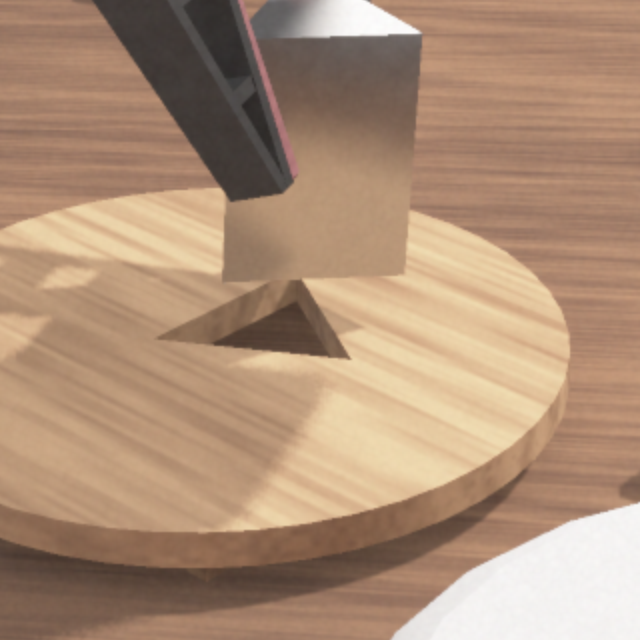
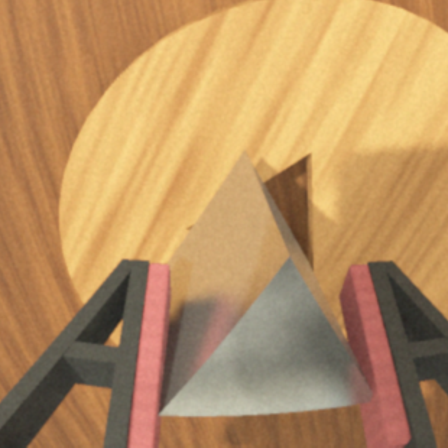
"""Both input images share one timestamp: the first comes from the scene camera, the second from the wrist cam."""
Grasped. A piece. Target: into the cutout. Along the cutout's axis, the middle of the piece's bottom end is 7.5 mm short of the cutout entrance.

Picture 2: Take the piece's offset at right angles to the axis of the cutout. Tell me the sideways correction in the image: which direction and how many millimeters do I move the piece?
Right, 4.9 mm
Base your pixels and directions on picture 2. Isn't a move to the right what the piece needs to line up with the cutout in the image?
Yes
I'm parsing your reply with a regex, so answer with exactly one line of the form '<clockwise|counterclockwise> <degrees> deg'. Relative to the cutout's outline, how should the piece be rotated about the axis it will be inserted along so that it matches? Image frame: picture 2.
clockwise 23.2 deg
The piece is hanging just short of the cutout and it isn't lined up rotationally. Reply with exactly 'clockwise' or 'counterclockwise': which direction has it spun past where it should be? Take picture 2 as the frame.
counterclockwise
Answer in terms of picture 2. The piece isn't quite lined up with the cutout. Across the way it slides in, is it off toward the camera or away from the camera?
toward
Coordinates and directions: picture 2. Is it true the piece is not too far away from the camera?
Yes
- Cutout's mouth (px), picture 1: (266,321)
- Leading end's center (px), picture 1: (305,251)
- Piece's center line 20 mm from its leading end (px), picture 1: (312,108)
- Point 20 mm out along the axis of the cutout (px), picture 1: (261,174)
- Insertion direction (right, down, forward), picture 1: [0.06, 0.90, 0.42]
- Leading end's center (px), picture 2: (240,228)
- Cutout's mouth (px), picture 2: (270,222)
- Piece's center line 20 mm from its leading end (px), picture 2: (258,299)
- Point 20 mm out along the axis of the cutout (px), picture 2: (287,294)
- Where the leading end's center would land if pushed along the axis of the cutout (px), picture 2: (238,206)
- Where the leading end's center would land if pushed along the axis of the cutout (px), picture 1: (306,304)
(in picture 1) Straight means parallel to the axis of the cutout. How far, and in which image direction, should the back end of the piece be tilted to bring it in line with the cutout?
4.0° to the left
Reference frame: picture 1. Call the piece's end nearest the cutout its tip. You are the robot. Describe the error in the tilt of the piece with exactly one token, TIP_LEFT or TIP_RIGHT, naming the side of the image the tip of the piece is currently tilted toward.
TIP_LEFT
